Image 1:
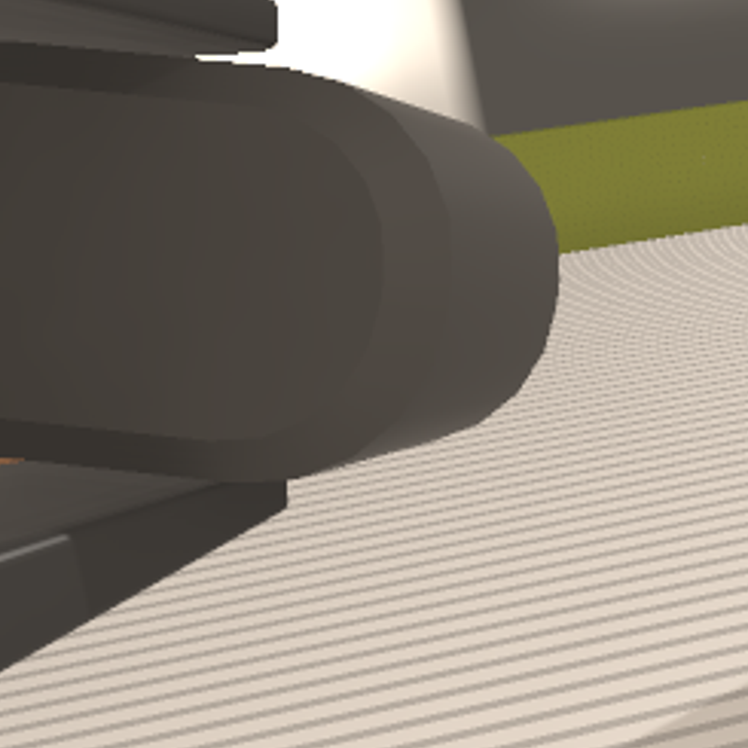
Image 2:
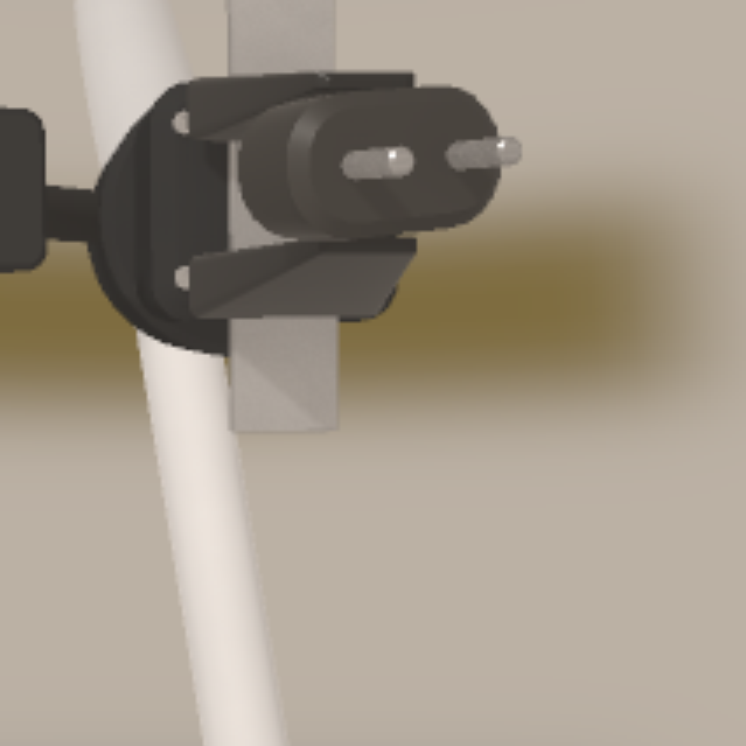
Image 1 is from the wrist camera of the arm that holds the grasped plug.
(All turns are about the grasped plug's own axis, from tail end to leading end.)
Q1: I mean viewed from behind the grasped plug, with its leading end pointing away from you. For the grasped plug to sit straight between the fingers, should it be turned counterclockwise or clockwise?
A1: Counterclockwise

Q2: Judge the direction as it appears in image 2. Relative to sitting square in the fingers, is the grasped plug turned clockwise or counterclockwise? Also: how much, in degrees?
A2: 6 degrees counterclockwise

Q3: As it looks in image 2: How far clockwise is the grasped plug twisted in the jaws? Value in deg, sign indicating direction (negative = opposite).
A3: -6

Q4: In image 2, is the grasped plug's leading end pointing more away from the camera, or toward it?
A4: Toward
